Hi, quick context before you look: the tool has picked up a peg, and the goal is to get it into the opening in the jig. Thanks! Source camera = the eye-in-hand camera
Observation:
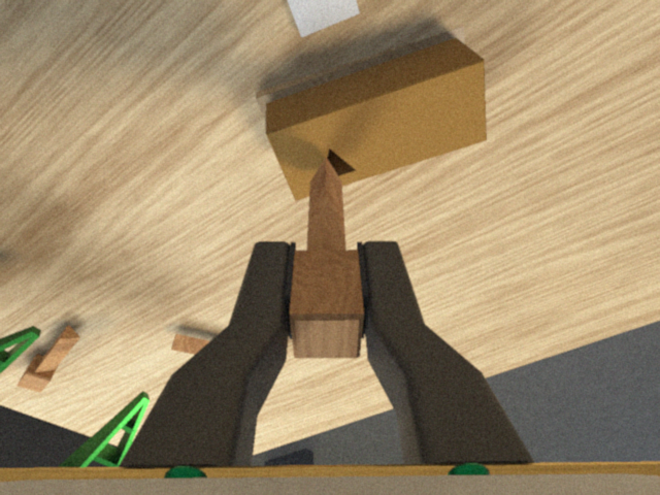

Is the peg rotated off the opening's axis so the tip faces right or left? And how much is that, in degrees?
Right, 6°

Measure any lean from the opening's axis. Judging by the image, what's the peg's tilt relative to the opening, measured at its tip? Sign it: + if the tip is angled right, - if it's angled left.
6°

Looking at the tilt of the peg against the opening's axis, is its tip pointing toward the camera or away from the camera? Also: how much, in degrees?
Away, 2°

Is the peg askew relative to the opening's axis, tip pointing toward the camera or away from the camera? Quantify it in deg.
Away, 2°

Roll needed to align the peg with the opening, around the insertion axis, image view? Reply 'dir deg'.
ccw 17

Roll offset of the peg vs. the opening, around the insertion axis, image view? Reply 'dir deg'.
cw 17

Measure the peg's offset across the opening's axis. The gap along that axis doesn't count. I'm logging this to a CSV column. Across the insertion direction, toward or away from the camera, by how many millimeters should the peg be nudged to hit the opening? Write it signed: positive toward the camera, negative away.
-1.8

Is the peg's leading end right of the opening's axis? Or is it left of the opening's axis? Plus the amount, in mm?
Left, 3.8 mm

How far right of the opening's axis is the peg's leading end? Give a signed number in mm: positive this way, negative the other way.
-3.8
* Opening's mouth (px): (335, 167)
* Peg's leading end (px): (325, 173)
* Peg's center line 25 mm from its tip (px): (326, 214)
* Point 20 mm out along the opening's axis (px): (343, 198)
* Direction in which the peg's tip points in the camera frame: [-0.01, -0.65, 0.76]
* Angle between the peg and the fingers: 0°
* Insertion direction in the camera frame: [-0.11, -0.66, 0.75]
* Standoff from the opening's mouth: 5.5 mm
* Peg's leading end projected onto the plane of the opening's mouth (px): (324, 165)
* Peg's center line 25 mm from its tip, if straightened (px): (334, 215)
